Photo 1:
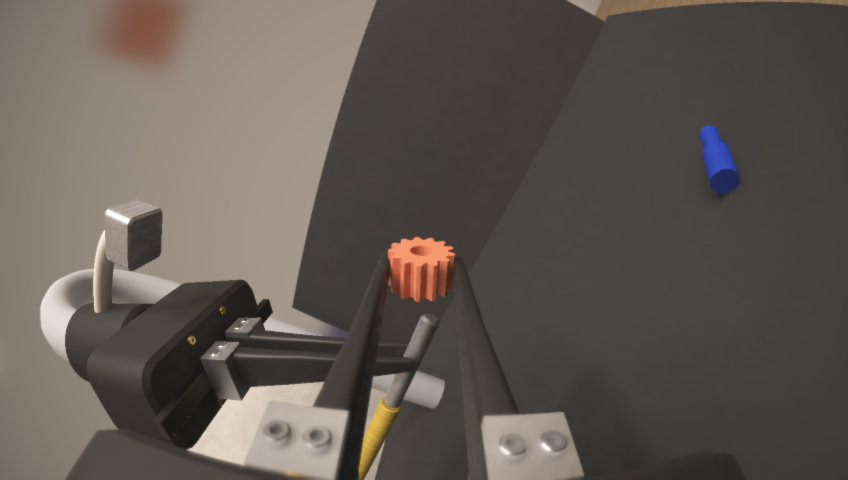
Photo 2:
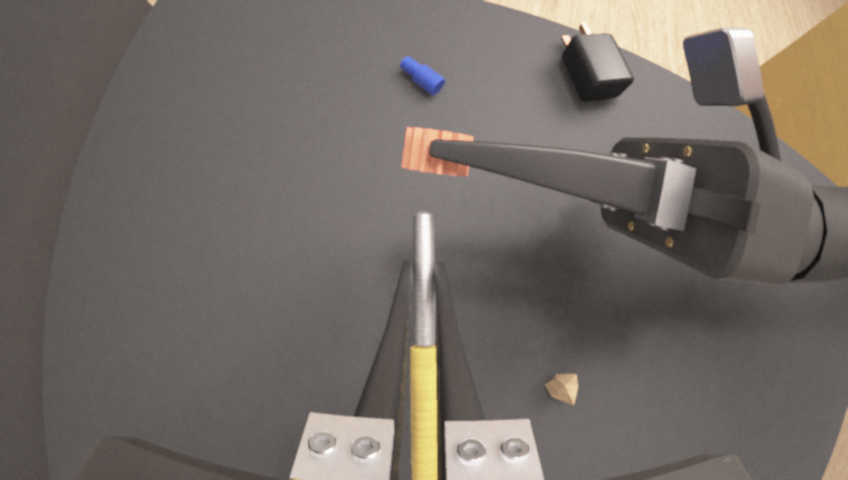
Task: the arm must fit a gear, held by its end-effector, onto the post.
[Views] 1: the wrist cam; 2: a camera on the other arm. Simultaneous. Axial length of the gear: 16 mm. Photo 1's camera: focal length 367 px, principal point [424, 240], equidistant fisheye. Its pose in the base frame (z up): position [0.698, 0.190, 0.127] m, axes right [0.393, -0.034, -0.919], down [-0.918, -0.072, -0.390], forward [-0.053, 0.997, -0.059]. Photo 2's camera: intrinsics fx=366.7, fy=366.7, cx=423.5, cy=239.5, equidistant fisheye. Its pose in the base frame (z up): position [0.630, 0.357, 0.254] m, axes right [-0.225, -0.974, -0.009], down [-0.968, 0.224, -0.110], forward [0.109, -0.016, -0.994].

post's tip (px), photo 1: [431, 317]
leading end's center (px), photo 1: [420, 284]
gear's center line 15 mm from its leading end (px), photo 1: [421, 252]
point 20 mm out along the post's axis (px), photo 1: [448, 280]
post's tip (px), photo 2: [423, 212]
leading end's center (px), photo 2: [434, 171]
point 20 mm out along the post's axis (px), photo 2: [423, 167]
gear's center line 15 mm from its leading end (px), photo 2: [439, 134]
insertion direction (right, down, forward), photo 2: [0.00, 1.00, -0.08]
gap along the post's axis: 15.3 mm
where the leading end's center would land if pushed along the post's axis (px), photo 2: [434, 208]
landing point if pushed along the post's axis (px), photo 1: [407, 313]

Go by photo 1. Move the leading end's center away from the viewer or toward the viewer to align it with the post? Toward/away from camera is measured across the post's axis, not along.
away

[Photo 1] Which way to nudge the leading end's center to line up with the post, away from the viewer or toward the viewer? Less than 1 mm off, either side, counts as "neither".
away

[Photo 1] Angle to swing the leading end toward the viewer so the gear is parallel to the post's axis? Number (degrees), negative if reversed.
11

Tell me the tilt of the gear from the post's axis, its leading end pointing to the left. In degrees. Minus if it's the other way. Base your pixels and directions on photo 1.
-17

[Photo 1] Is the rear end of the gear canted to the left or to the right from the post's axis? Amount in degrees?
left, 17 degrees

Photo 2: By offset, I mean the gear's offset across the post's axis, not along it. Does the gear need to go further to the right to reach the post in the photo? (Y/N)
N

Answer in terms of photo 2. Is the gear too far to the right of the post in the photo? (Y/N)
Y
